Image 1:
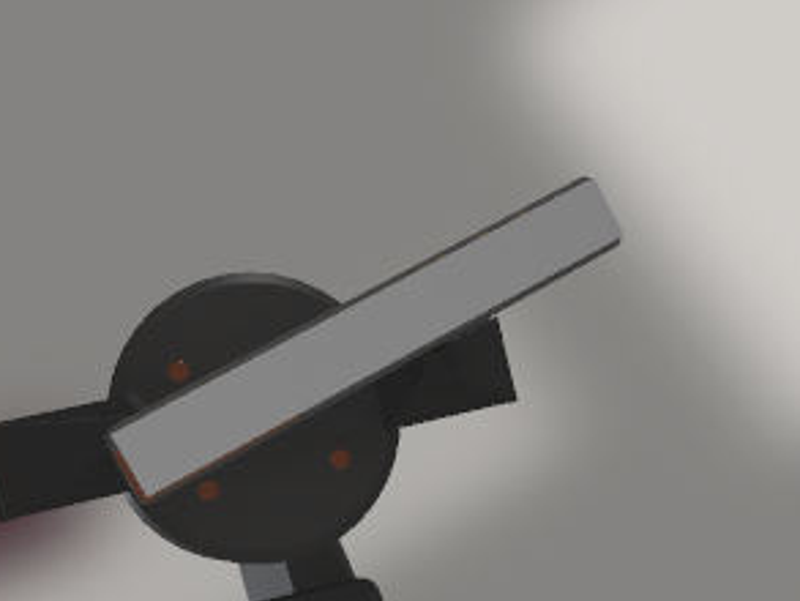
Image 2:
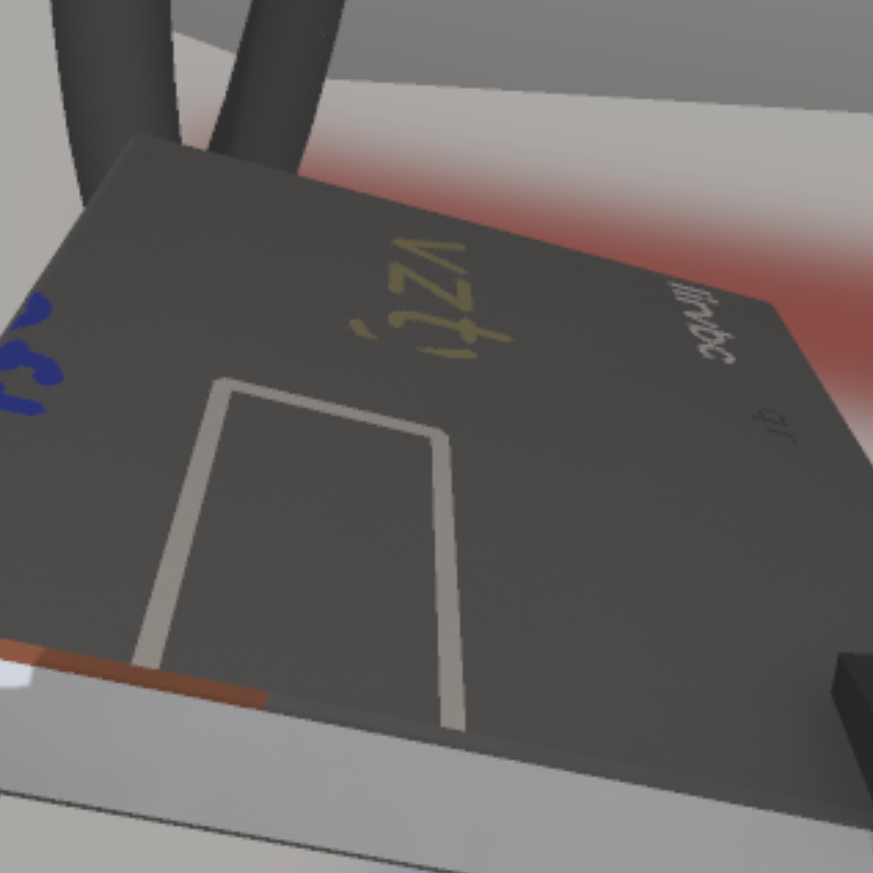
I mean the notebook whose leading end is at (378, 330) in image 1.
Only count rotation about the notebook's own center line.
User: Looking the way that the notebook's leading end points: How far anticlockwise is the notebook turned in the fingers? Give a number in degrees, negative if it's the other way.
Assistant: -15.8
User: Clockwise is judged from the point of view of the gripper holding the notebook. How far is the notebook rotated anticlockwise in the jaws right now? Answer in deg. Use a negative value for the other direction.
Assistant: -15.8
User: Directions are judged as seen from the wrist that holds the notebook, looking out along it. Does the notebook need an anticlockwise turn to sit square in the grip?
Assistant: Yes
